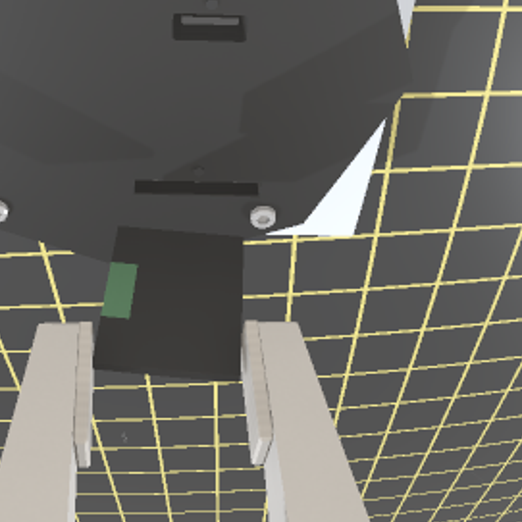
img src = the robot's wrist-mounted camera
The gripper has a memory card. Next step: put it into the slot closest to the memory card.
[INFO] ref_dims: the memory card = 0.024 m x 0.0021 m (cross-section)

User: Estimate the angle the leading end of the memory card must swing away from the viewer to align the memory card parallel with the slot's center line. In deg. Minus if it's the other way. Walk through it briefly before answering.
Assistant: If it were straight, the memory card would be seen about 45° from end-on
It's seen about 45° from end-on
Its tail end leans 45 - 45 = 0°
Answer: 0

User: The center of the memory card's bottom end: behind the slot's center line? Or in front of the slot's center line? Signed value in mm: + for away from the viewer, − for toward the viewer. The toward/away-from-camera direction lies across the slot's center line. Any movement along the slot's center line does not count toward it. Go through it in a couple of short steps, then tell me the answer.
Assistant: Leading end at (180, 234), slot at (197, 188)
Gap along the axis ≈ 10.1 mm
Pushed straight in, it lands at (179, 198)
Its miss has a component of 9.6 px away from the viewer
Scale that way ≈ 3.72 px/mm
Offset = 9.6 / 3.72 = 2.6 mm
Answer: 2.6

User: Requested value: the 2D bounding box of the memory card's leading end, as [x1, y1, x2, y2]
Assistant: [118, 225, 243, 243]

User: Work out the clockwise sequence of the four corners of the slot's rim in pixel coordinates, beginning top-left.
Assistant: (134, 180), (261, 183), (259, 196), (134, 193)

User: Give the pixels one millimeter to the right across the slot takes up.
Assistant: 5.0

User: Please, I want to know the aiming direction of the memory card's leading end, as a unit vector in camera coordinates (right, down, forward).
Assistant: [0.12, -0.68, 0.73]

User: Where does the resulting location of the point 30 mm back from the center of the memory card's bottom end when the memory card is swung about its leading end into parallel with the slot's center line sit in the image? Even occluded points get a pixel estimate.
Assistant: (183, 364)

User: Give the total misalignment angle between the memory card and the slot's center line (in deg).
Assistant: 5°
